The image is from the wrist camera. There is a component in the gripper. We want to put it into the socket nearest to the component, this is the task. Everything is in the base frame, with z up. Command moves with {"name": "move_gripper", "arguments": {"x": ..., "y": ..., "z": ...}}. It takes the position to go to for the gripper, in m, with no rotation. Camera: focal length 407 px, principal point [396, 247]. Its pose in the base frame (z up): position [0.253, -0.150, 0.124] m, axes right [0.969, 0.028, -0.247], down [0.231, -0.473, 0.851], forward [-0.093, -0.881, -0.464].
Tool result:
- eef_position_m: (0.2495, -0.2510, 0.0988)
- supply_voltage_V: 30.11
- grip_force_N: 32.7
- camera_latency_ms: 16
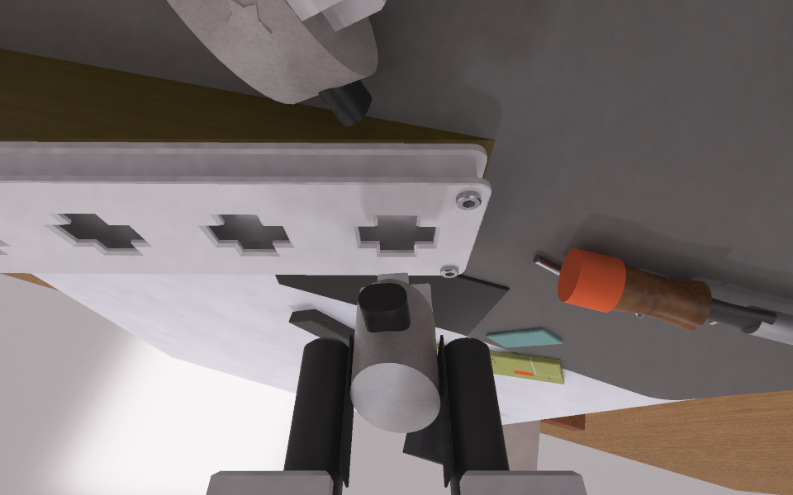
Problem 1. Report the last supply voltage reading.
30.11 V
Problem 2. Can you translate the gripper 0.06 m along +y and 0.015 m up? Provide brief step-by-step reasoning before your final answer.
Now at (0.2495, -0.2510, 0.0988)
Move by (0.0000, 0.0600, 0.0150)
x: 0.2495 + 0.0000 = 0.2495
y: -0.2510 + 0.0600 = -0.1910
z: 0.0988 + 0.0150 = 0.1138
Final answer: {"name": "move_gripper", "arguments": {"x": 0.2495, "y": -0.1910, "z": 0.1138}}
